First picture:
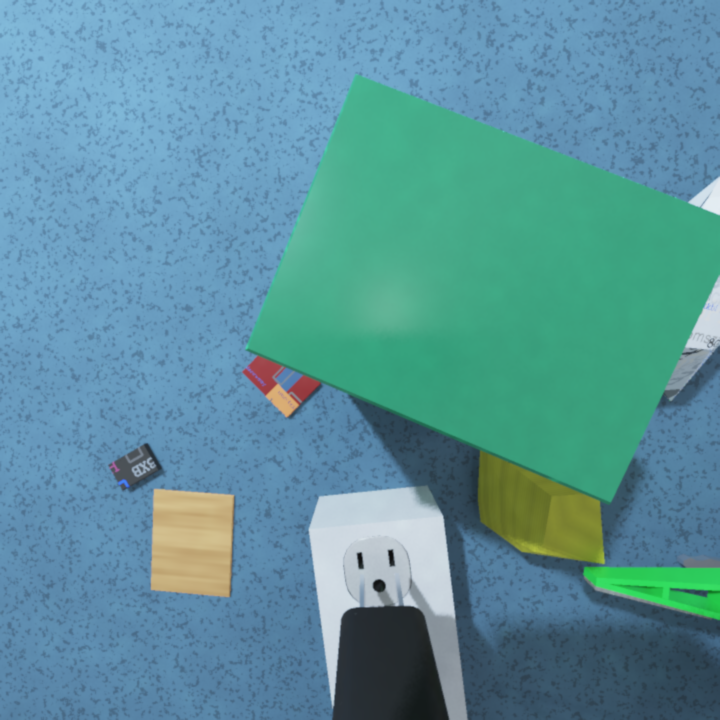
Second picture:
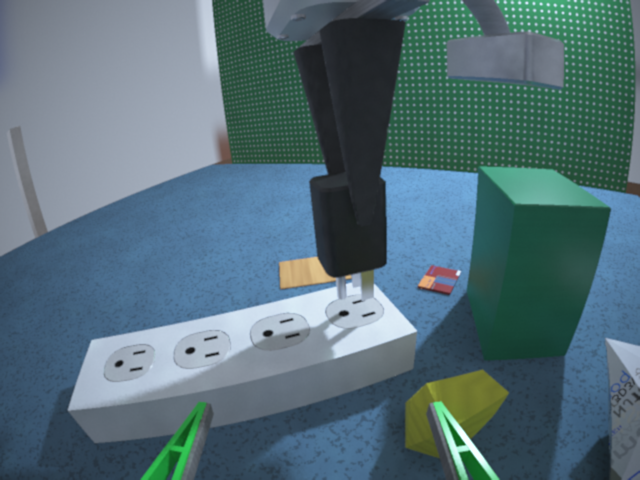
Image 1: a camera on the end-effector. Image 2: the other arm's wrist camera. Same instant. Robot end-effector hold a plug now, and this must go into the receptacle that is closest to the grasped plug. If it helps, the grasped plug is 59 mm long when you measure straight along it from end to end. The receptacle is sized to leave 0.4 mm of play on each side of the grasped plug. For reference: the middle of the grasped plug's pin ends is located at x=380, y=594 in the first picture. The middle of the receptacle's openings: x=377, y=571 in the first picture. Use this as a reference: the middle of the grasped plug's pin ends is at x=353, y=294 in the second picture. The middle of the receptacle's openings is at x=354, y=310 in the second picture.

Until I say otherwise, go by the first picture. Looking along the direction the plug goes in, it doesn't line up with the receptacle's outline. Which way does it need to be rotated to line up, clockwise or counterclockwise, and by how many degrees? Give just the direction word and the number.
counterclockwise 3
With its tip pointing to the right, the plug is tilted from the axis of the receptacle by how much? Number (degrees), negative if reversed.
0
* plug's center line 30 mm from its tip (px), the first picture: x=388, y=696
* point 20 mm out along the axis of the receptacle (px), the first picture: x=380, y=619
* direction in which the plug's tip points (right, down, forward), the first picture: [0.04, -0.03, 1.00]
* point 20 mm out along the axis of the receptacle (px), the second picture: x=352, y=277
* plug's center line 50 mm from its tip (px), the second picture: x=347, y=198
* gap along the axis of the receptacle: 10 mm
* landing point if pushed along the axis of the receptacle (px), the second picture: x=354, y=311
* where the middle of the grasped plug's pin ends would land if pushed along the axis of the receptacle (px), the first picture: x=379, y=572
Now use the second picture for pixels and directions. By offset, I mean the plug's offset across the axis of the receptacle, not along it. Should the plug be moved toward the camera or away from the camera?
away from the camera
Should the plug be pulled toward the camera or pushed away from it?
pushed
